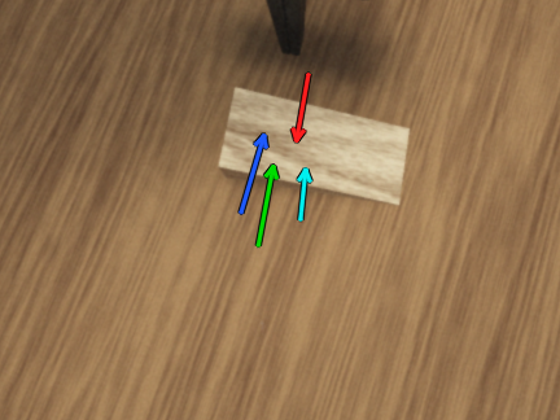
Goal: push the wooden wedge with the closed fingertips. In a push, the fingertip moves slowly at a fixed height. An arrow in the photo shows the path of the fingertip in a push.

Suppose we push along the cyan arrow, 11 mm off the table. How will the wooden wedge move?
It slides, and turns counterclockwise by about 5° (seen from above).
